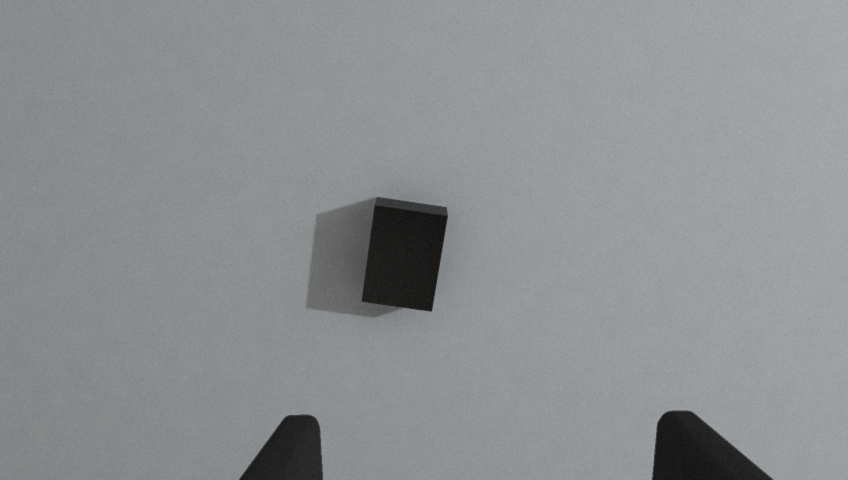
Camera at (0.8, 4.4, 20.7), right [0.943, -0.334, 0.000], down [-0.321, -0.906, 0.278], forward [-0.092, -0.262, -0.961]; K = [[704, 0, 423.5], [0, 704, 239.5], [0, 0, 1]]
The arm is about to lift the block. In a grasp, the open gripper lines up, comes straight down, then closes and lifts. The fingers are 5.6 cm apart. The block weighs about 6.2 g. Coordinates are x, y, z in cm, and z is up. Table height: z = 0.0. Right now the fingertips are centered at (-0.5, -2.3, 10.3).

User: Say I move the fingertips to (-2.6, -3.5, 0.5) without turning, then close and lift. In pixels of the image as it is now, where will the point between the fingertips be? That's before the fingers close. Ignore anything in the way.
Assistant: (404, 325)

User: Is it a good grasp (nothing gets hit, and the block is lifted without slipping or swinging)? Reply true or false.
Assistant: false

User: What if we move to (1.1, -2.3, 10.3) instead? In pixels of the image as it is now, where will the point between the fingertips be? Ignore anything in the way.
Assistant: (578, 428)

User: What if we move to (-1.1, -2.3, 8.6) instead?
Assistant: (451, 415)

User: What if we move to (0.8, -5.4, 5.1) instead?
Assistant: (555, 422)

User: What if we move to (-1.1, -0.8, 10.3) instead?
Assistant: (422, 387)

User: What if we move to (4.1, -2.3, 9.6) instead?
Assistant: (735, 355)

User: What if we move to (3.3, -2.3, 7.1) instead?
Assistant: (648, 314)
